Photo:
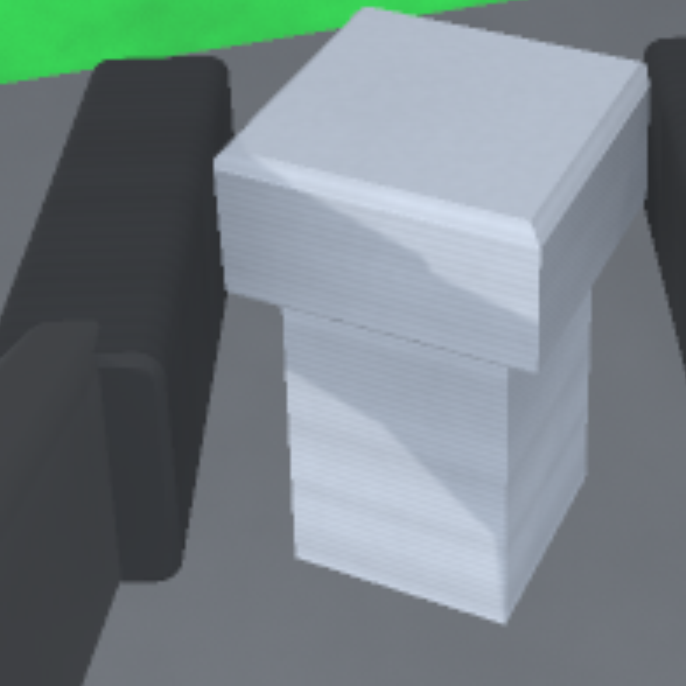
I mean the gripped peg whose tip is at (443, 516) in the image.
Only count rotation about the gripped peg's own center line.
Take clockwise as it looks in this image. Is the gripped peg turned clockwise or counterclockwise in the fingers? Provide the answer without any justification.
clockwise
